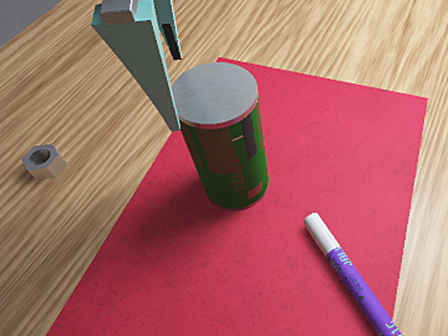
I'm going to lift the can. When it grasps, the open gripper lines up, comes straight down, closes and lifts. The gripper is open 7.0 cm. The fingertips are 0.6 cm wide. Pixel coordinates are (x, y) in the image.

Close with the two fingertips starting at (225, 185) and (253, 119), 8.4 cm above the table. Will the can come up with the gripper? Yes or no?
No
